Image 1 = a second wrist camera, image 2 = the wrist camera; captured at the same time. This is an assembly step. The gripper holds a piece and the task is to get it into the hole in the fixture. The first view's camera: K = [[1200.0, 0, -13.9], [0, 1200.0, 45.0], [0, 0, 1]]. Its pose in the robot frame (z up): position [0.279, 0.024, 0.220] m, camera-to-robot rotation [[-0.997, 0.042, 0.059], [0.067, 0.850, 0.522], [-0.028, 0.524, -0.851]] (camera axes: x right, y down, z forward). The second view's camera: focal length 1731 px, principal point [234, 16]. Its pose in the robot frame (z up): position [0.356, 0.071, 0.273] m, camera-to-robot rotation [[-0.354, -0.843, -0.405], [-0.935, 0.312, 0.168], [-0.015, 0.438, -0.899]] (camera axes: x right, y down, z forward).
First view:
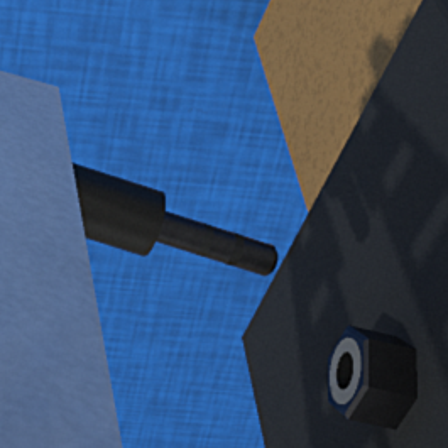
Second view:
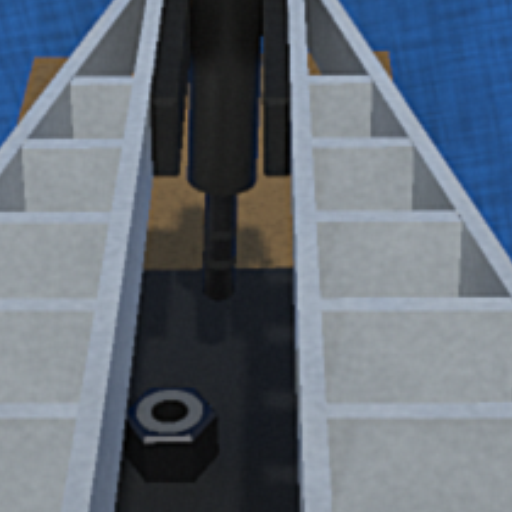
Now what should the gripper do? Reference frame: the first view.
Swing the piece's rear end 4.4° down in the image, pivoting on its tip. Shift the piece 9.5 mm down in the image and 3.2 mm towards the camera. Then guide it straight in.
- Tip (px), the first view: [273, 262]
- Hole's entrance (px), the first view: [345, 370]
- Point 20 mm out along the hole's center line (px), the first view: [164, 330]
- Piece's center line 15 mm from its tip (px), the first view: [143, 220]
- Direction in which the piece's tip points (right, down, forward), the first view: [0.94, 0.31, 0.10]
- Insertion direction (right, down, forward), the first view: [0.96, 0.24, 0.11]
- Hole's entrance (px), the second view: [169, 411]
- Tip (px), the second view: [218, 294]
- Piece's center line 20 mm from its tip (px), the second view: [223, 126]
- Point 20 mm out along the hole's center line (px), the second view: [160, 250]
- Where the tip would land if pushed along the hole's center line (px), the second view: [221, 360]
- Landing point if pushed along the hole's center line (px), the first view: [346, 279]
